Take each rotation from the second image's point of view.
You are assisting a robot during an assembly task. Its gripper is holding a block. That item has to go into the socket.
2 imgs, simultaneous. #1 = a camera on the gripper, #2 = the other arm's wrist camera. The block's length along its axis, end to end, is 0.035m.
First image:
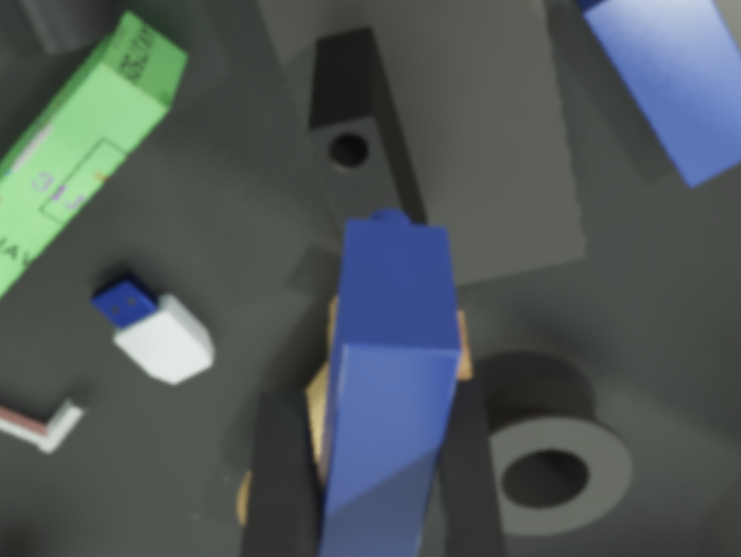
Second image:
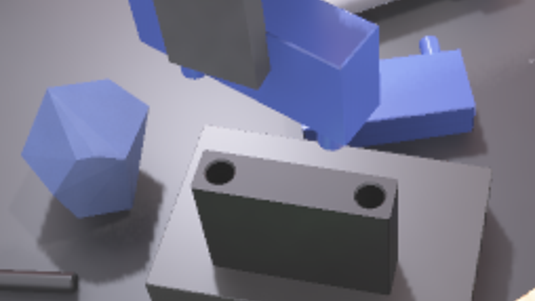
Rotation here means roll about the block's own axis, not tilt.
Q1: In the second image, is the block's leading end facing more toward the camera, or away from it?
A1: Away
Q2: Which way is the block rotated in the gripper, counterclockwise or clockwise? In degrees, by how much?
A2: 10° clockwise
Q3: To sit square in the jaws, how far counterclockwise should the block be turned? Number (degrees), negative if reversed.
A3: 10
